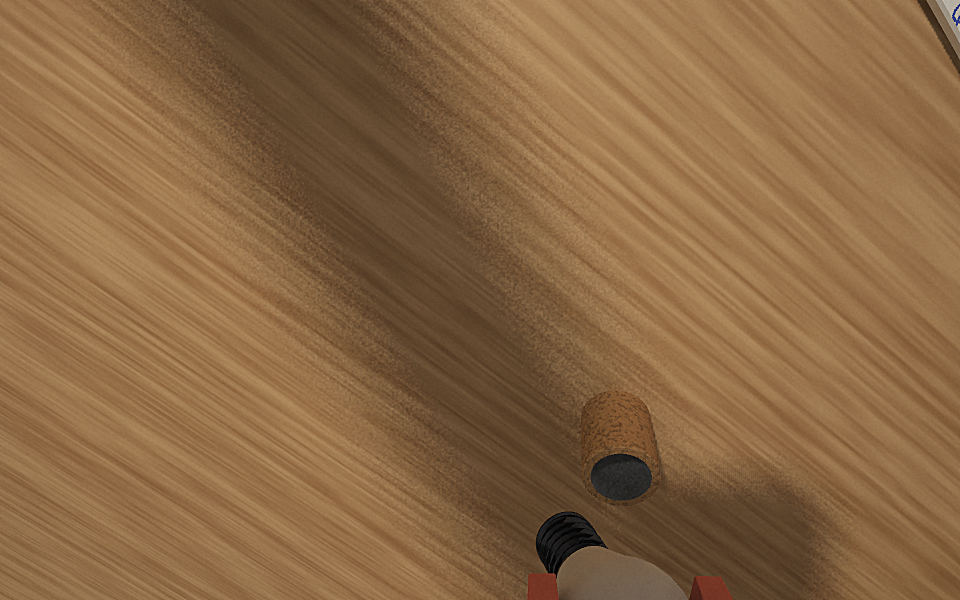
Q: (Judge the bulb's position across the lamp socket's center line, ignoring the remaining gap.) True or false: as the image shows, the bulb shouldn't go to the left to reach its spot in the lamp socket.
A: True
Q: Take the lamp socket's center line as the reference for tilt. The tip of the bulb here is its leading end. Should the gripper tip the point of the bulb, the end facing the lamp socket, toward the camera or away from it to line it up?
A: Toward the camera
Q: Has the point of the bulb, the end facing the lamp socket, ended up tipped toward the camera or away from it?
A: Away from it
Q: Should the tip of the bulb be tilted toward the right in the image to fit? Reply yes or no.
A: yes
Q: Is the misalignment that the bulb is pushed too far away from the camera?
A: Yes
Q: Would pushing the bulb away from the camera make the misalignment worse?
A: Yes
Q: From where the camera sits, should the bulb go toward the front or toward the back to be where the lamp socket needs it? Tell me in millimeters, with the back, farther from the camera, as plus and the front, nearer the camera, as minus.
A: -6.3 mm
